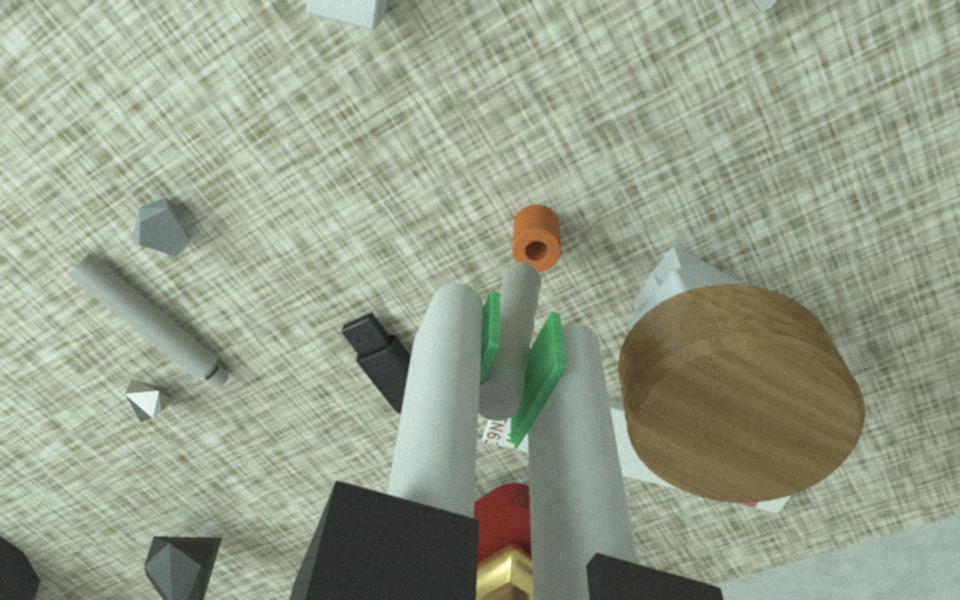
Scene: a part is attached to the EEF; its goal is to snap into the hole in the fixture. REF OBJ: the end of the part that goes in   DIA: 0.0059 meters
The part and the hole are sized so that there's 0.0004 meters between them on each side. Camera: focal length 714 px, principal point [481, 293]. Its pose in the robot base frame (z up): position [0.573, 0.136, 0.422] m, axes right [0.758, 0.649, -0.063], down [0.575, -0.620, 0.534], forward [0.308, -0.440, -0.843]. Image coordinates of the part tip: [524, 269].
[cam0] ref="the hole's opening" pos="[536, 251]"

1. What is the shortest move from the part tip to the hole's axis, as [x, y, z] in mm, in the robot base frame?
[2.8, 2.0, 0.0]
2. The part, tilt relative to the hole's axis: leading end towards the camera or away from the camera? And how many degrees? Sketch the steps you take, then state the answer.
Leading end at [524, 269]
50 mm back along its center line: [503, 367]
If it were straight, that would be at [522, 383]
The difference has a component of 14.7 px towards the camera
At about 3.57 px/mm, that's 14.7 / 3.57 = 4.1 mm
Its tail end leans asin(4.1 / 50) = 5° that way, so its leading end points away from the camera
So: away, 5 deg
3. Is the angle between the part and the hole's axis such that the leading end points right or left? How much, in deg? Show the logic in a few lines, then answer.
Leading end at [524, 269]
50 mm back along its center line: [503, 367]
If it were straight, that would be at [522, 383]
The difference has a component of 19.0 px left
At about 4.55 px/mm, that's 19.0 / 4.55 = 4.2 mm
Its tail end leans asin(4.2 / 50) = 5° that way, so its leading end points right
So: right, 5 deg
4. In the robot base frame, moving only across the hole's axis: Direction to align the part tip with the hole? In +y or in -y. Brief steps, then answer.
Move right ≈ 3.4 mm, along [0.74, 0.67, 0.00]
Move away from the camera ≈ 0.5 mm, along [0.67, -0.74, 0.00]
y: 3.4 × 0.67 + 0.5 × -0.74 = 1.9 mm
So: +y
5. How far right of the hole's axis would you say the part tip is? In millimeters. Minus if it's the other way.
-3.4
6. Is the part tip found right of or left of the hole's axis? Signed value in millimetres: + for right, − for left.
-3.4
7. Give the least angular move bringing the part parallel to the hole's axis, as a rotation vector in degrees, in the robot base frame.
[0, 7, 0]
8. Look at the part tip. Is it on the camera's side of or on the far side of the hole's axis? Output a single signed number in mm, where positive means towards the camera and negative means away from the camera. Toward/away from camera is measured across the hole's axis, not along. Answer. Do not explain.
+0.5
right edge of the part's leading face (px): [533, 269]
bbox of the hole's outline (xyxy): [525, 241, 548, 261]
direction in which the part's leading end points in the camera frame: [0.15, -0.46, 0.88]
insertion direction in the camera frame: [0.06, -0.53, 0.84]
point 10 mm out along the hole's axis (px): [536, 268]
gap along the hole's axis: 11.2 mm
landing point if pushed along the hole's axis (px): [525, 250]
